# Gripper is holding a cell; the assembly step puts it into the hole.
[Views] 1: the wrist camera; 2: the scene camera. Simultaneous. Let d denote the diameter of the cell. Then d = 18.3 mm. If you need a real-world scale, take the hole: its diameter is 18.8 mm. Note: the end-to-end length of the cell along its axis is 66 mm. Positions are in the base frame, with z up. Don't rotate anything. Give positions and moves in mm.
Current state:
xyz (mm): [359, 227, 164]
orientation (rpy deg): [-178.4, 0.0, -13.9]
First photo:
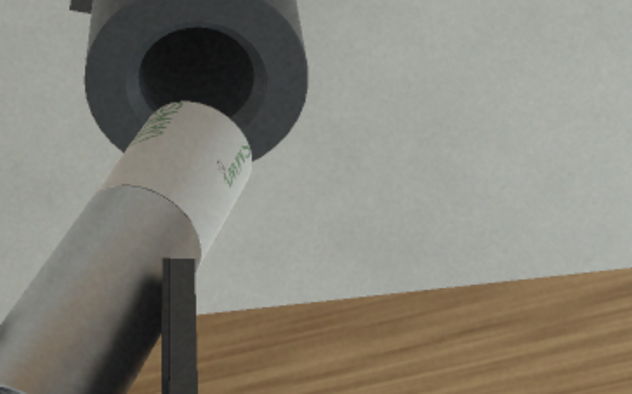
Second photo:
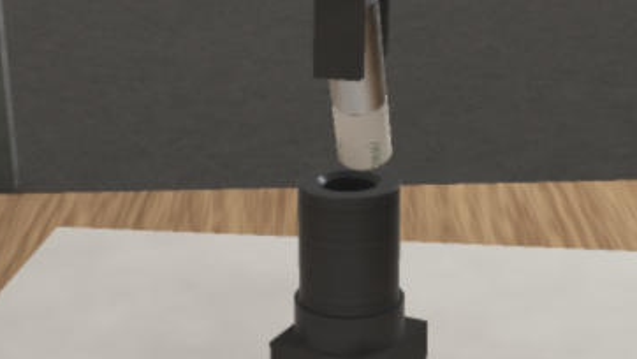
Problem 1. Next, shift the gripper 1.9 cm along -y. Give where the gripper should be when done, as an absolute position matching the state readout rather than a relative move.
[359, 208, 164]
